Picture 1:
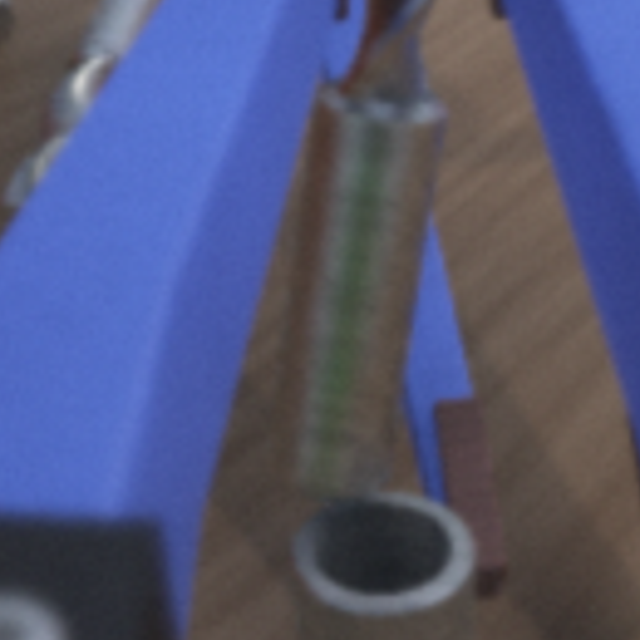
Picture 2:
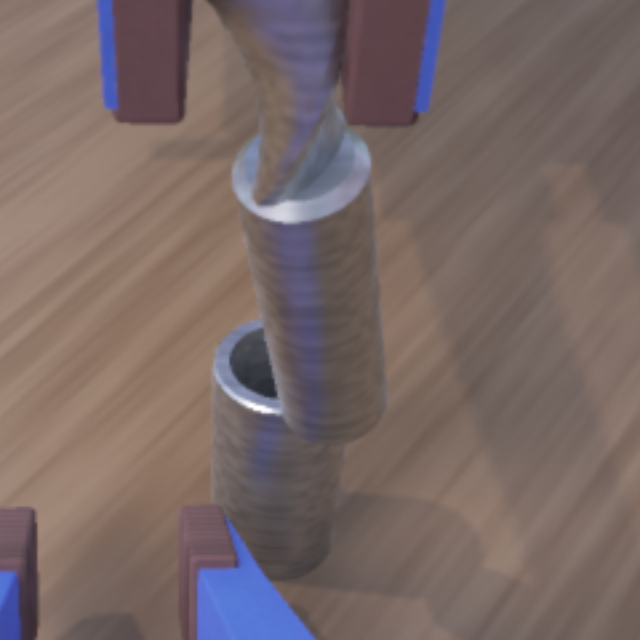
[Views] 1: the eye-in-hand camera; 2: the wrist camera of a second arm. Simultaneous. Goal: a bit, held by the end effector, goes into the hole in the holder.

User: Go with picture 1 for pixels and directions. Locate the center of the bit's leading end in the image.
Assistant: (325, 478)

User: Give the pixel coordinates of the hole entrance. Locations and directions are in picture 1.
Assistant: (382, 548)

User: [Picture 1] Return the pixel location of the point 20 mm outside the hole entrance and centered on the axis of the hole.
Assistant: (374, 389)

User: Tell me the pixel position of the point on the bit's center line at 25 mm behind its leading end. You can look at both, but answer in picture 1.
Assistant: (358, 253)

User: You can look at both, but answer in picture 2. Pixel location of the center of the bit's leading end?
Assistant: (334, 404)

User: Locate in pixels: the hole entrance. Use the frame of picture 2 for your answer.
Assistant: (284, 361)

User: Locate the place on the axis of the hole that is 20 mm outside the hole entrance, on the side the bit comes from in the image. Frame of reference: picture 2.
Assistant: (293, 231)

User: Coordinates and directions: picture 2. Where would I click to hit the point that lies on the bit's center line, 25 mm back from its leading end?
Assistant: (315, 273)

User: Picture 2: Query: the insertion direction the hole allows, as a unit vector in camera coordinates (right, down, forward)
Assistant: [0.02, 0.68, 0.74]

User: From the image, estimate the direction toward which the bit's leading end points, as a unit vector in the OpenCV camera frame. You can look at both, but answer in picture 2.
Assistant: [0.20, 0.50, 0.85]

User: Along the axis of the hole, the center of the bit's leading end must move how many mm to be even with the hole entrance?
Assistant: 1.5 mm

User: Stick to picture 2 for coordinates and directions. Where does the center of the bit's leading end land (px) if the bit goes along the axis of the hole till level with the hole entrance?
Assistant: (333, 413)

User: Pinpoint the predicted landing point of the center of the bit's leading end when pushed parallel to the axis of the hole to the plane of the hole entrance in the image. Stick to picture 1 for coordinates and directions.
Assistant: (326, 489)

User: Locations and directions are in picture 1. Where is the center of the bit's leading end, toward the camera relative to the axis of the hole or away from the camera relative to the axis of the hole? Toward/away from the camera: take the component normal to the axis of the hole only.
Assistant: Away

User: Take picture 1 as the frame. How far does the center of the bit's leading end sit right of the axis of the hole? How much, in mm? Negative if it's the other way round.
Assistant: -5.1

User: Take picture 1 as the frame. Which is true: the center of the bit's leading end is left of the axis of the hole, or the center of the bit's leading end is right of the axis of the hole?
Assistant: Left

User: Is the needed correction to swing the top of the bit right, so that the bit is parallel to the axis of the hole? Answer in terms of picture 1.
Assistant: No

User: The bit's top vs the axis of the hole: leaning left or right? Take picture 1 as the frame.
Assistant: Right

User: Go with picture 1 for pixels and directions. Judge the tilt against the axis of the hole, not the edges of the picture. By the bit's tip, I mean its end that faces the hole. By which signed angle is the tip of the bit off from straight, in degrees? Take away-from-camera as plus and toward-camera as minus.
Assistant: -12°

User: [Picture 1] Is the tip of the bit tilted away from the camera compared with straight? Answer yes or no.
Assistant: no

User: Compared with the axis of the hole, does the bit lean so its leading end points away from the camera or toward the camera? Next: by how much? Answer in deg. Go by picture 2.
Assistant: 14 degrees away
